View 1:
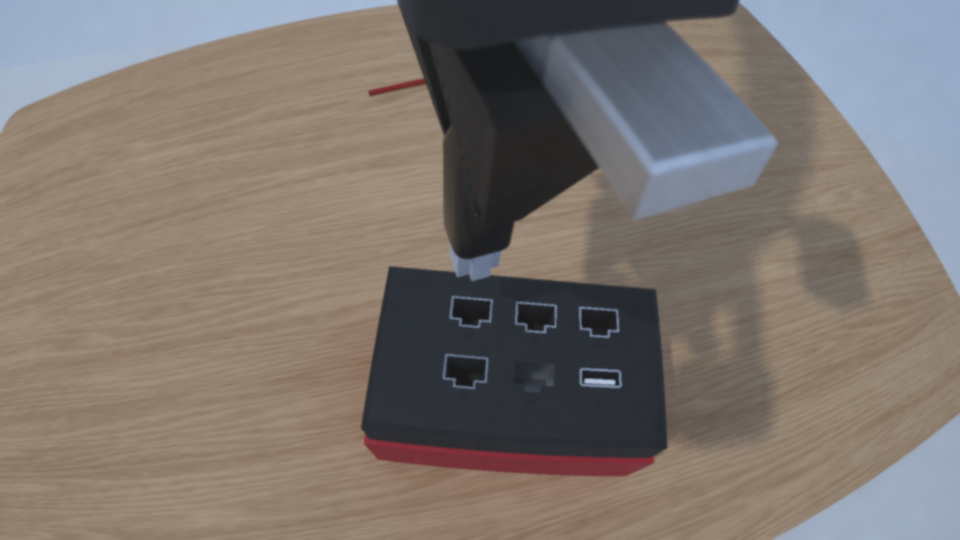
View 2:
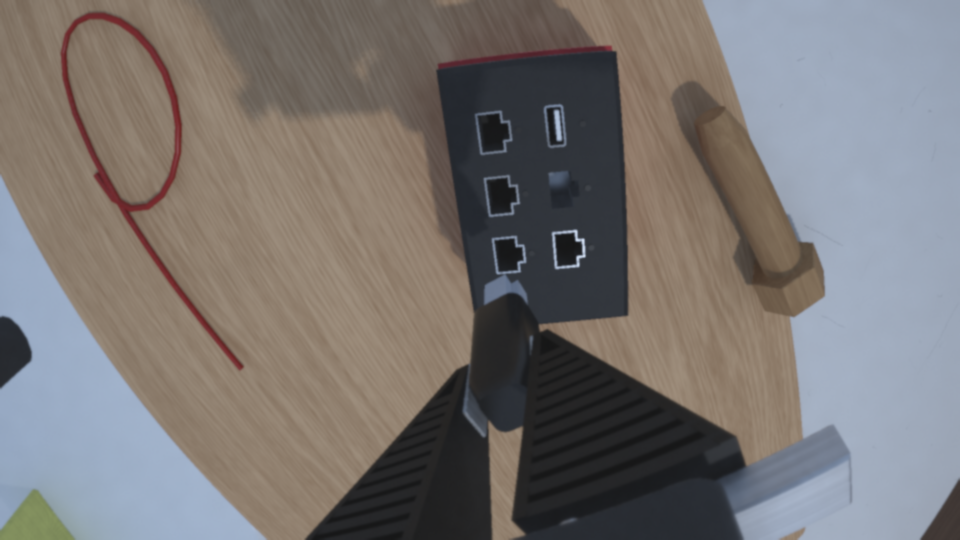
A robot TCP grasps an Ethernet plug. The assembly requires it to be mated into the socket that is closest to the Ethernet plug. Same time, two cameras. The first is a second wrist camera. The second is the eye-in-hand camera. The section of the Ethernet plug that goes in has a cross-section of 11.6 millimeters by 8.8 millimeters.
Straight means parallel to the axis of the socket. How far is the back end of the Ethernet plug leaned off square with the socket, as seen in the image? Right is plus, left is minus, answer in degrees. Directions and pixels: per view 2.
2°
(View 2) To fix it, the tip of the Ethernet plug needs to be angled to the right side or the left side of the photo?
It needs to be angled to the right side.
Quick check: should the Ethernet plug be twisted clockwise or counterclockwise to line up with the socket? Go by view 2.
clockwise
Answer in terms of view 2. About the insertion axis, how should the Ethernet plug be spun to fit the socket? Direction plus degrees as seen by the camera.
CW 23°
